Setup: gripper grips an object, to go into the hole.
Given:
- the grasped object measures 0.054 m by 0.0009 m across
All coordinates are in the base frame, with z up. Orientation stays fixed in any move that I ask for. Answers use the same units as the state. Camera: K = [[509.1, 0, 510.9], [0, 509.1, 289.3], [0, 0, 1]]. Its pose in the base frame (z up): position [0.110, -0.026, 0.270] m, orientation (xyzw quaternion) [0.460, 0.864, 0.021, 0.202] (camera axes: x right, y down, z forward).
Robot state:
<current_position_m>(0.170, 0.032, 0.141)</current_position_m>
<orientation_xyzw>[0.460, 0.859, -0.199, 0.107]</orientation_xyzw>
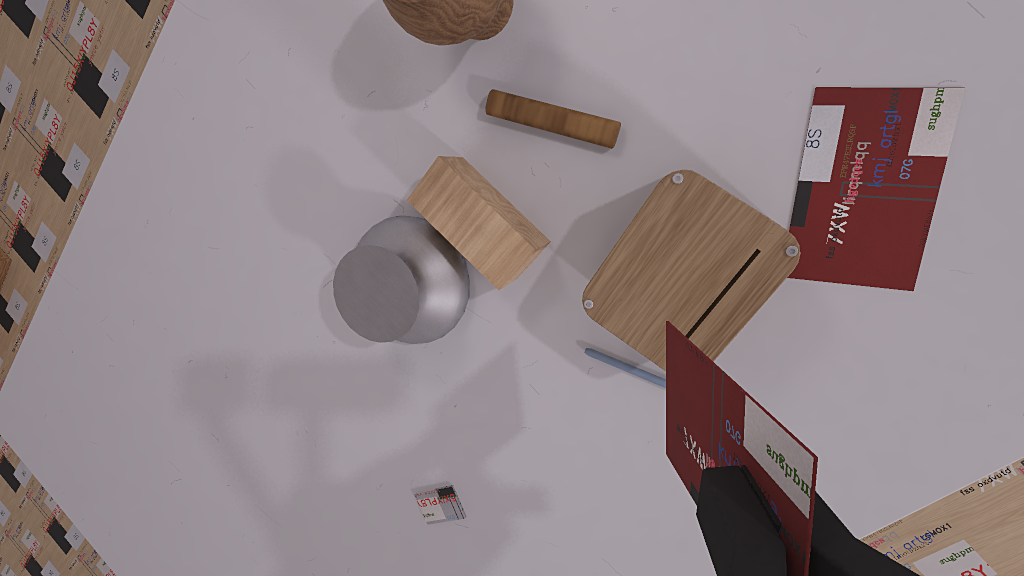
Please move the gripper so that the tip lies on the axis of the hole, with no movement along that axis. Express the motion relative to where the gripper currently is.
(-0.029, 0.000, 0.000)
